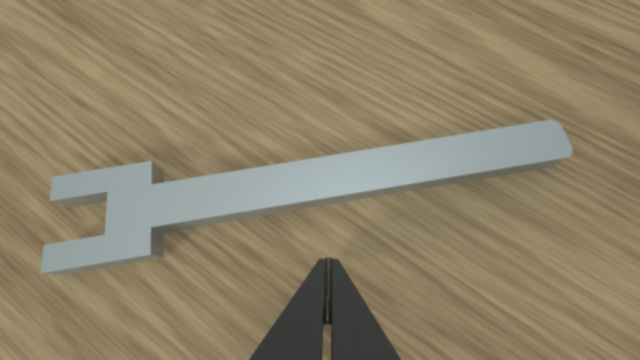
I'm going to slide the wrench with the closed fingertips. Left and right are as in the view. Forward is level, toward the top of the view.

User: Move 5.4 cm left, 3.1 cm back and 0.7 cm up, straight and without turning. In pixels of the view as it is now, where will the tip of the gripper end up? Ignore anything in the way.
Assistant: (180, 350)

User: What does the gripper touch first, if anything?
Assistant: Nothing
